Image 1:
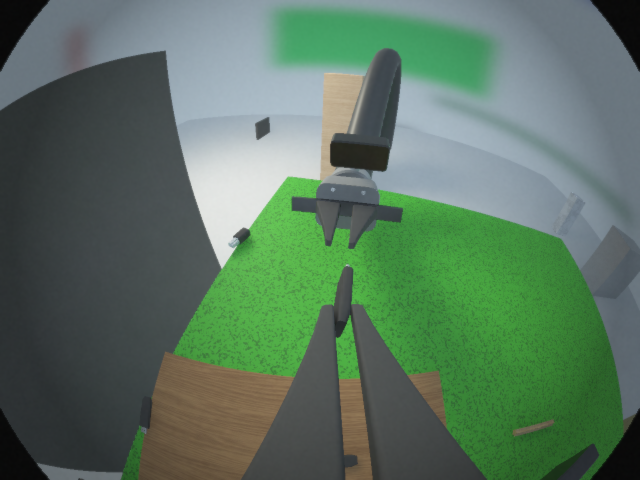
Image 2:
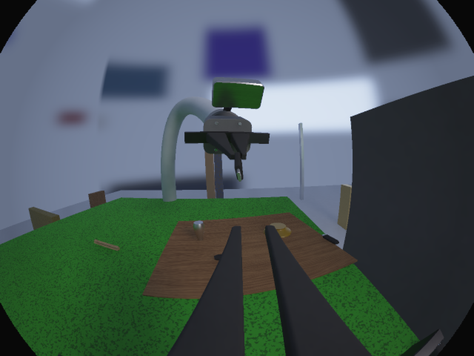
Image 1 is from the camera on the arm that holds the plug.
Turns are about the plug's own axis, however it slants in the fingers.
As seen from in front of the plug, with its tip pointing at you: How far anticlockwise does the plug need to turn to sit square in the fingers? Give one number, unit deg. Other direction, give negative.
-16
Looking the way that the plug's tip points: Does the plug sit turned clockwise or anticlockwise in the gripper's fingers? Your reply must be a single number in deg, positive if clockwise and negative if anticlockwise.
16
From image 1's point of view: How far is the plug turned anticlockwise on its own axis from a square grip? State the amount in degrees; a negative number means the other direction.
-16
